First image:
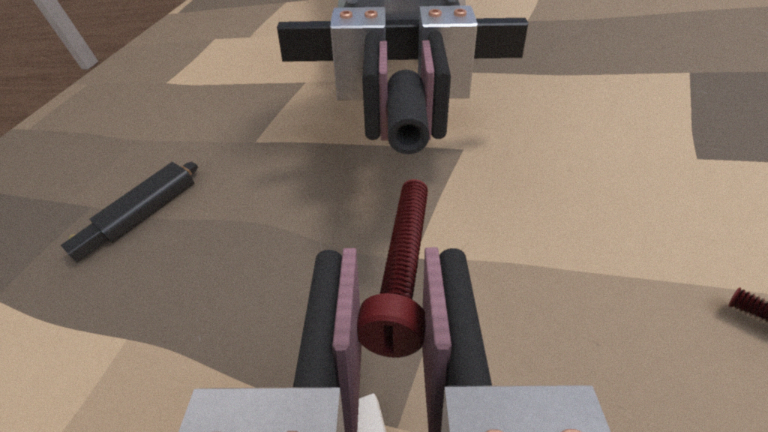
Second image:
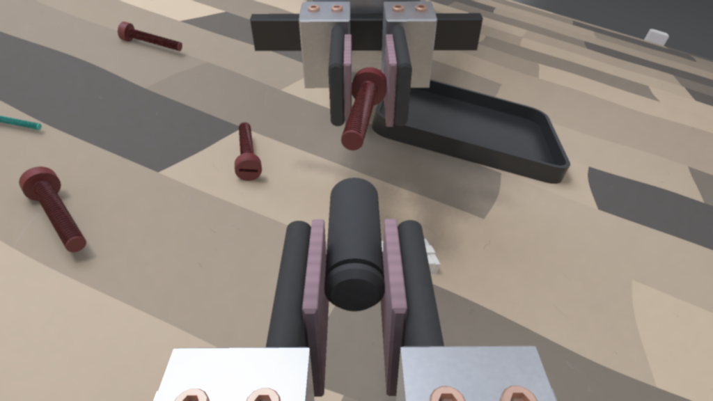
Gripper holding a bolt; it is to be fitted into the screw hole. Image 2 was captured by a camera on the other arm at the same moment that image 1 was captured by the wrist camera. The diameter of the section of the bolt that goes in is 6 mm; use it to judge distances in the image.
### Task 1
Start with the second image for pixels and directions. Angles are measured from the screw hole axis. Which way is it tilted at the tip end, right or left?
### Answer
left
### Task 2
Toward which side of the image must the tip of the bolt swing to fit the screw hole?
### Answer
Right
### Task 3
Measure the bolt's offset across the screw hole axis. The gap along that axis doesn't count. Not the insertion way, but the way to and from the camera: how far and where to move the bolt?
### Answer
1.3 mm farther from the camera
